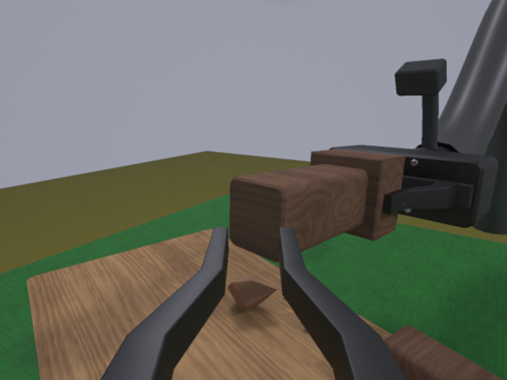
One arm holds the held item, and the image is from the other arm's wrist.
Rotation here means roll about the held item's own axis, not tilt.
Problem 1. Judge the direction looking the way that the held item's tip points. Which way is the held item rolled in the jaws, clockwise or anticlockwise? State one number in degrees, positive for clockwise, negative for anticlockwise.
0
